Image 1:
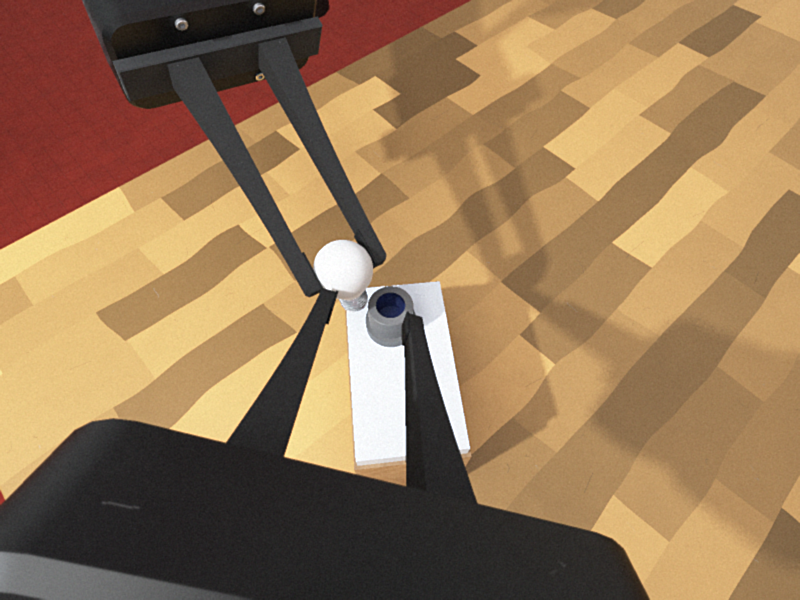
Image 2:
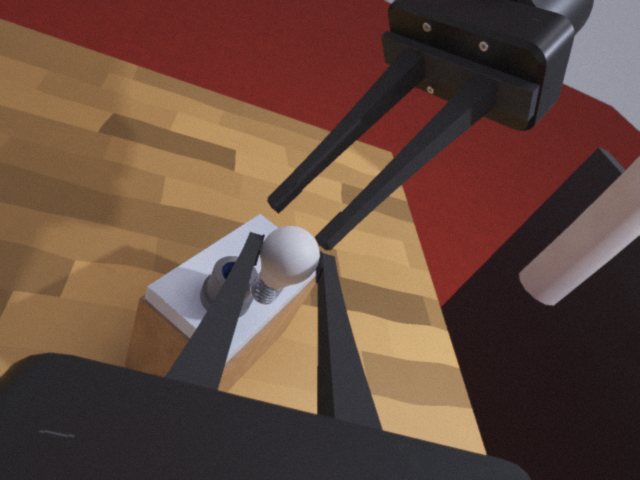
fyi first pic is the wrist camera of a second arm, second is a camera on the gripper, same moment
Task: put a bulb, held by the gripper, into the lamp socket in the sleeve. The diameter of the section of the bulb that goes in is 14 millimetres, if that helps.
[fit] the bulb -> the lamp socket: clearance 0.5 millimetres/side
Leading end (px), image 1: (354, 300)
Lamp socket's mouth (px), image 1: (390, 305)
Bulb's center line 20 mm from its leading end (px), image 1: (347, 280)
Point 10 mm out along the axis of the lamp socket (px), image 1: (390, 294)
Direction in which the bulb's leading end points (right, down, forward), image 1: [0.07, 0.45, 0.89]
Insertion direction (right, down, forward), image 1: [-0.01, 0.51, 0.86]
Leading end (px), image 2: (262, 293)
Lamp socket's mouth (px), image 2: (236, 272)
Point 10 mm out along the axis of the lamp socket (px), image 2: (242, 260)
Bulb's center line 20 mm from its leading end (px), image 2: (280, 268)
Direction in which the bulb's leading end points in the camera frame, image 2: [-0.48, 0.63, 0.61]
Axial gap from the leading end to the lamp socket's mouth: 3.7 mm
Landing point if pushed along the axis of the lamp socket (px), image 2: (260, 297)
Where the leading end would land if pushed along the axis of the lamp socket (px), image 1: (355, 304)
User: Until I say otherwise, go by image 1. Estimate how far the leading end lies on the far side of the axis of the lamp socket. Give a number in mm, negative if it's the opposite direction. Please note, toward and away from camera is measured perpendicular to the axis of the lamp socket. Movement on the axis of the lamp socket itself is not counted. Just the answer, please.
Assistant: 2.4
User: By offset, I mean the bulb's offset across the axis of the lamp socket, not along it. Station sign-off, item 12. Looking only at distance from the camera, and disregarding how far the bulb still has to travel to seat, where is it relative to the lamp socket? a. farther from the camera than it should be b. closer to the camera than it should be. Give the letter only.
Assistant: a
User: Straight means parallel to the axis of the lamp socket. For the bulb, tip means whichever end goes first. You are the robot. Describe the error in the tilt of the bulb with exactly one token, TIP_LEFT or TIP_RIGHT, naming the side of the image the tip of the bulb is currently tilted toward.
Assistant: TIP_RIGHT
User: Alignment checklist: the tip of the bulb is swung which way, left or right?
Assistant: right
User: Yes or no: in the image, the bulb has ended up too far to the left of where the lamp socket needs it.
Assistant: Yes
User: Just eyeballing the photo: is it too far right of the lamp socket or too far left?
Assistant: It's too far left.
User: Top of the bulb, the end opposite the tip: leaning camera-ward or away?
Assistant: Camera-ward
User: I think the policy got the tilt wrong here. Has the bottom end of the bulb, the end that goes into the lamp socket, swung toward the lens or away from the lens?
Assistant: away
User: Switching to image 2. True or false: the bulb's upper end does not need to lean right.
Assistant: true
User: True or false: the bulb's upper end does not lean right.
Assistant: false
